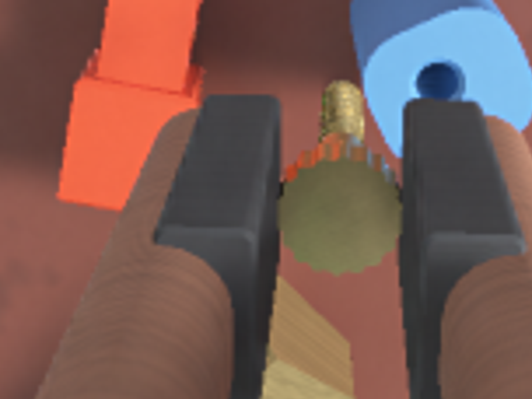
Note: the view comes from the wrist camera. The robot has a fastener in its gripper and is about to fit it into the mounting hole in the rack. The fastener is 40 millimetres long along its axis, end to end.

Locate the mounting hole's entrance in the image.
(437, 85)

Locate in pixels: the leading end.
(342, 99)

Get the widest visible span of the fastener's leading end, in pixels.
40 px

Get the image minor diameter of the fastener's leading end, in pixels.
38 px

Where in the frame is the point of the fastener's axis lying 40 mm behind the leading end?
(339, 216)

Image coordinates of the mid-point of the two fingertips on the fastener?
(340, 181)

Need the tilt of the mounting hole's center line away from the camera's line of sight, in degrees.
19°

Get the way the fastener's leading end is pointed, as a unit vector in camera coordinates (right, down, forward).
[0.02, -0.28, 0.96]

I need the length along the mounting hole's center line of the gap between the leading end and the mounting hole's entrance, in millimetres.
9.5 mm

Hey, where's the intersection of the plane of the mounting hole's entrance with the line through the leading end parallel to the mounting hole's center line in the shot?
(339, 79)

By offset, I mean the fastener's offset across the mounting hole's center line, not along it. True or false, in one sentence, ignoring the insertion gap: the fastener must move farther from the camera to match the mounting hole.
True, it must move farther from the camera.

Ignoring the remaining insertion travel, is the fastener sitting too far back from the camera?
No.

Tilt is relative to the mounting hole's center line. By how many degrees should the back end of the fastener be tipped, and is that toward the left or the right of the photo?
3°, toward the right.

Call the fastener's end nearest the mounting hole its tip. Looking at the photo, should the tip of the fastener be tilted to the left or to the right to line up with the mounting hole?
To the left.
